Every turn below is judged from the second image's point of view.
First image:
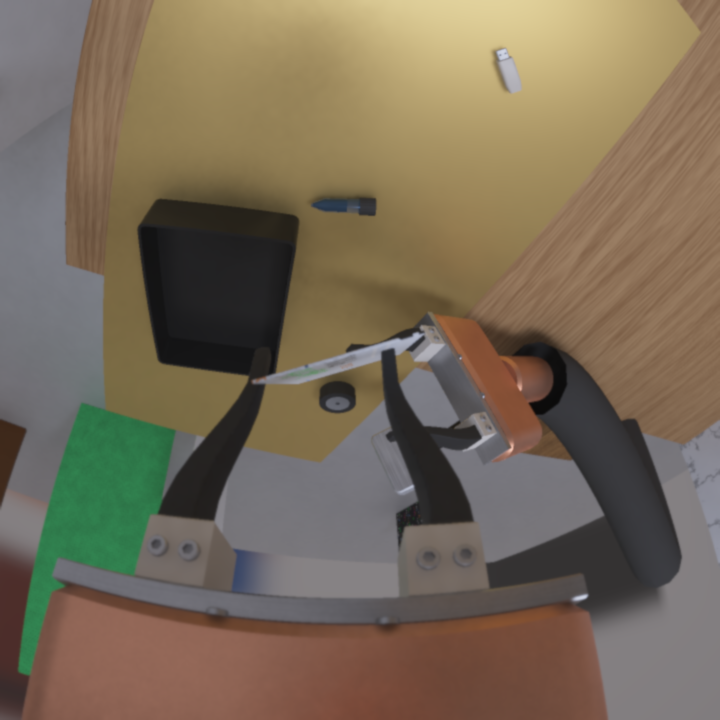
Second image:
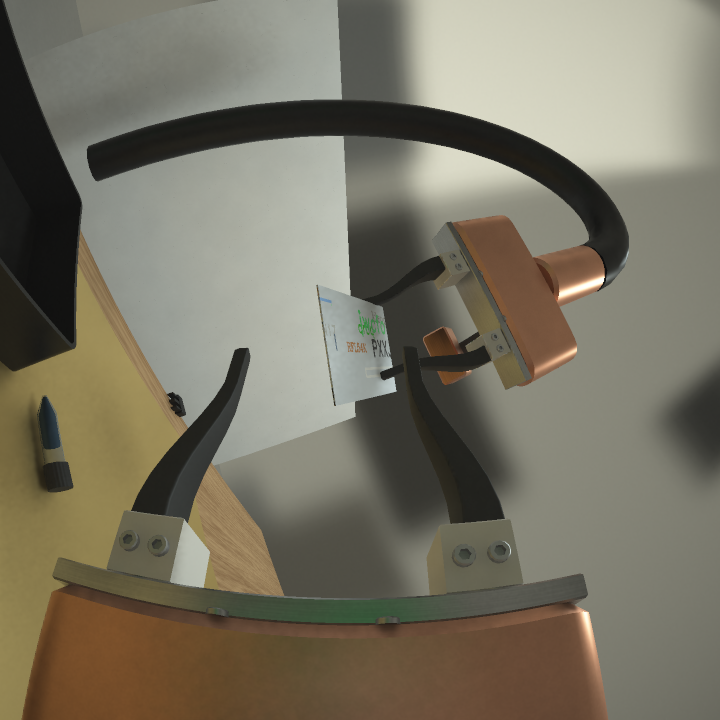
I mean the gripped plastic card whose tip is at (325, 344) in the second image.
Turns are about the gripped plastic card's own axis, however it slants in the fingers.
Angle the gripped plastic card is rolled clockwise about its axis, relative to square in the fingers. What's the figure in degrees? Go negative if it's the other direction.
+16
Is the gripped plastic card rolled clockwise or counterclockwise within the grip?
clockwise
